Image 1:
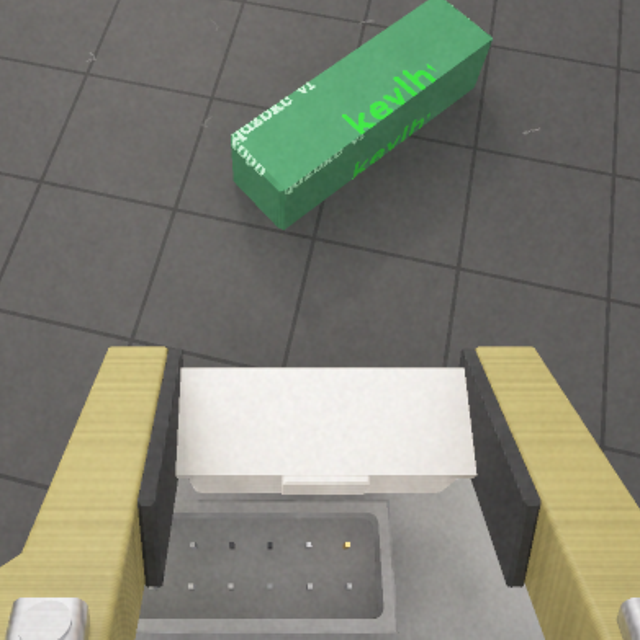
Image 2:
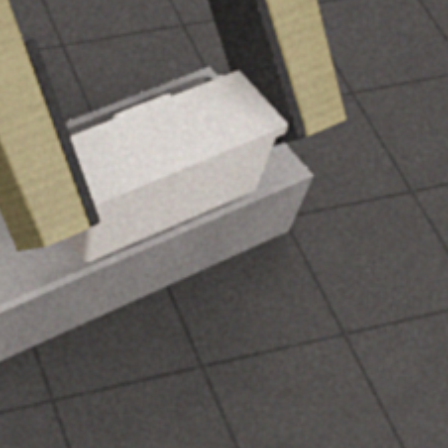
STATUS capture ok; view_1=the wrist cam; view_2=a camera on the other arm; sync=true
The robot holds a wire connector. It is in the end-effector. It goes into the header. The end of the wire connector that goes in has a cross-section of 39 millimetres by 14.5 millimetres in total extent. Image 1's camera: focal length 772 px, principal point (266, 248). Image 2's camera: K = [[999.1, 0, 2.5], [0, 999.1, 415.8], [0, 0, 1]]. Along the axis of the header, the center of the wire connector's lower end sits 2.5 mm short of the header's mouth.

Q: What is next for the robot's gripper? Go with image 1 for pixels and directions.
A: Shift the wire connector 10.5 mm left and 17.2 mm down in the image. Then guide it straight in.
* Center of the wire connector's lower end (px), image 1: (317, 445)
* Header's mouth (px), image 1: (250, 564)
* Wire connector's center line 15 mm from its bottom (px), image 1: (323, 422)
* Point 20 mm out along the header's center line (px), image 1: (247, 552)
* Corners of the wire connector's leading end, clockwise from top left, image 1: (195, 400), (436, 400), (445, 493), (191, 493)
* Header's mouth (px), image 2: (147, 129)
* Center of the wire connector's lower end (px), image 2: (152, 198)
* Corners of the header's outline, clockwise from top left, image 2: (43, 137), (207, 73), (249, 121), (82, 189)
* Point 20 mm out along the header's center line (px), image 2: (165, 49)
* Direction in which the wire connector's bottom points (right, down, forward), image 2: [-0.04, 0.48, 0.88]
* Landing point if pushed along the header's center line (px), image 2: (150, 207)
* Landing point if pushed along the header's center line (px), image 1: (316, 448)
